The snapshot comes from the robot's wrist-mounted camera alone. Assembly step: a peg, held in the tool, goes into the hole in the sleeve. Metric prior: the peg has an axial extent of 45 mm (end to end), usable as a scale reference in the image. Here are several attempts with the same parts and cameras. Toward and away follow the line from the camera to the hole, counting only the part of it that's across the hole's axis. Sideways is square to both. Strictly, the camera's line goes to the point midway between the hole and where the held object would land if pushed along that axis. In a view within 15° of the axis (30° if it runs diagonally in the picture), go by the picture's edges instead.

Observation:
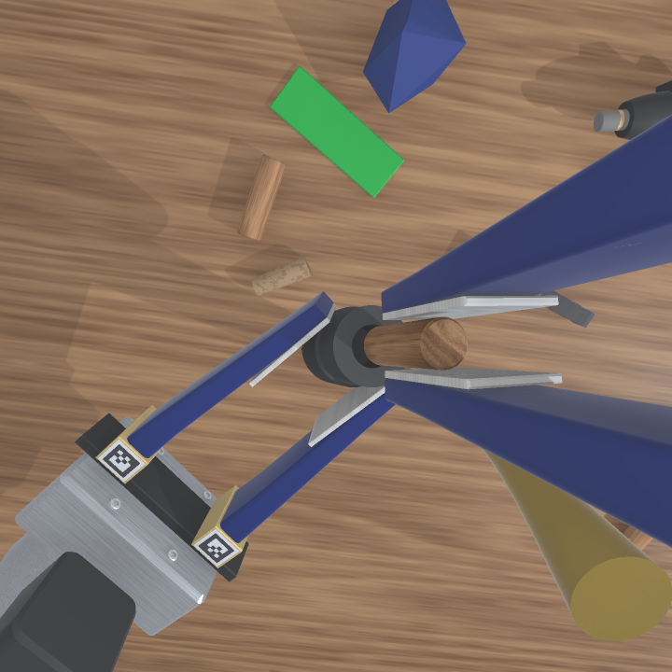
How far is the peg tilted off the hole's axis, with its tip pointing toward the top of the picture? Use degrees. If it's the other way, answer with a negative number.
0

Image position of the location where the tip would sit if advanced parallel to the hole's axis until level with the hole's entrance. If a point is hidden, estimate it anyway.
(379, 345)

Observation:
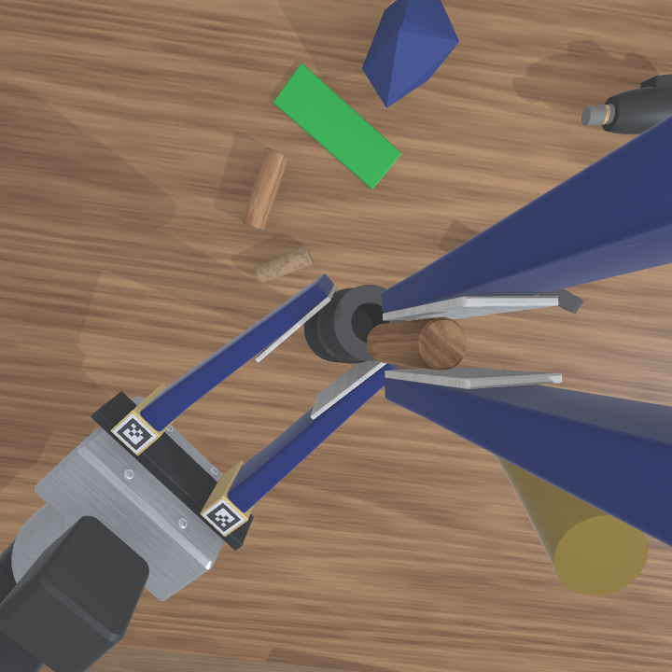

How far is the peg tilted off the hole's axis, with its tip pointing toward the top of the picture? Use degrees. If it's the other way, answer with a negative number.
1

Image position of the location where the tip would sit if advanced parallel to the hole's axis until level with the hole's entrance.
(370, 343)

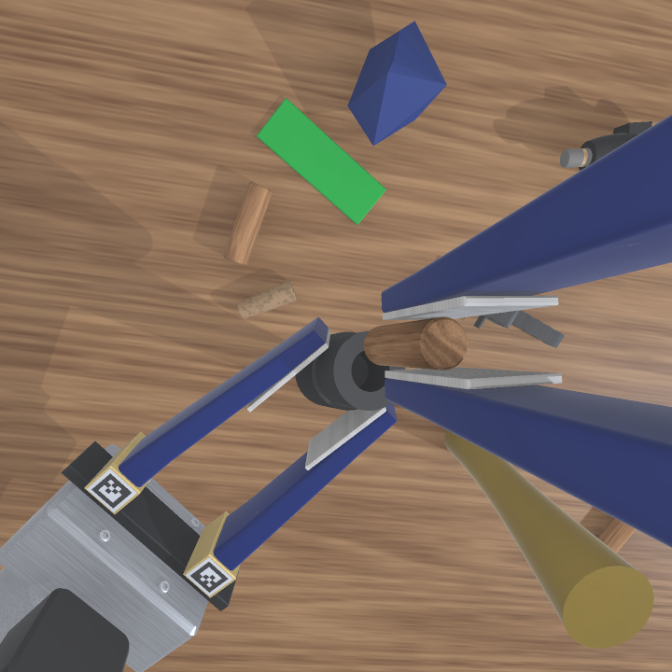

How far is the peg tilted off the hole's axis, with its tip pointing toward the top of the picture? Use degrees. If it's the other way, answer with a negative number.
2

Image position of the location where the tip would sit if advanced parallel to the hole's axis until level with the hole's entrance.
(371, 346)

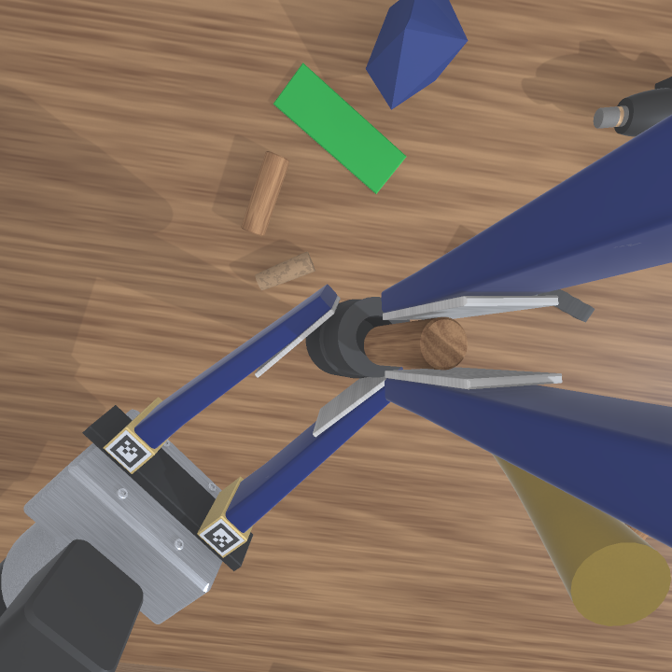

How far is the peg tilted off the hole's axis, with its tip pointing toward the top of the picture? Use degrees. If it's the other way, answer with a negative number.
0

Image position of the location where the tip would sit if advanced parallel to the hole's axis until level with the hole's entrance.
(376, 345)

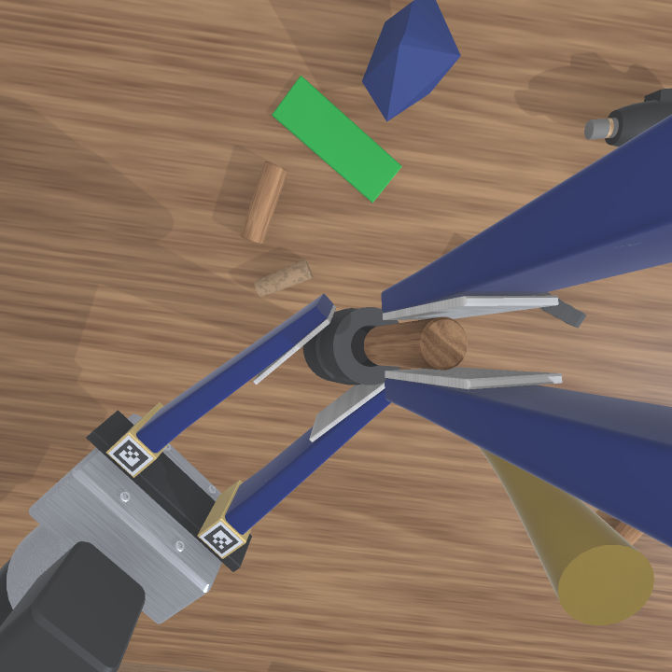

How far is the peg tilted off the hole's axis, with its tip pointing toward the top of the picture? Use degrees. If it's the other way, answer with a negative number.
0

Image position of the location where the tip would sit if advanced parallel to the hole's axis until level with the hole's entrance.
(370, 345)

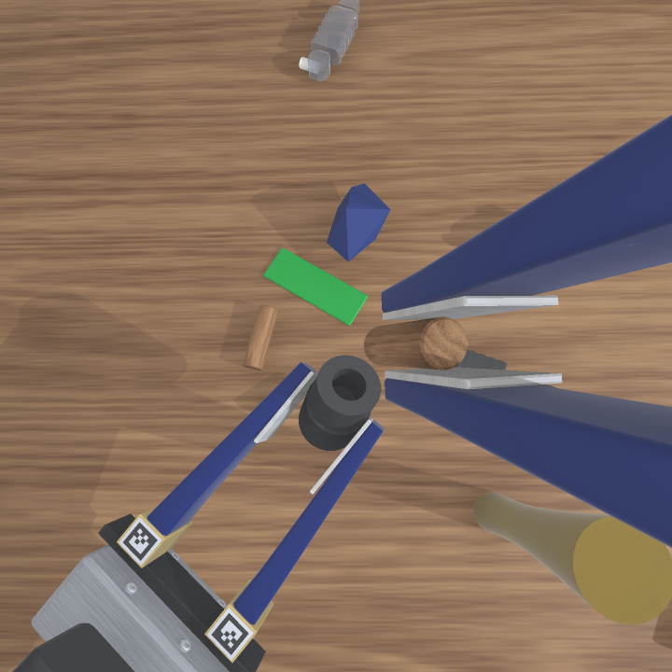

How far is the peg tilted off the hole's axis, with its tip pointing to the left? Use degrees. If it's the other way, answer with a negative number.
18

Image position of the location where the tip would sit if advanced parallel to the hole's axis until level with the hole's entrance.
(350, 397)
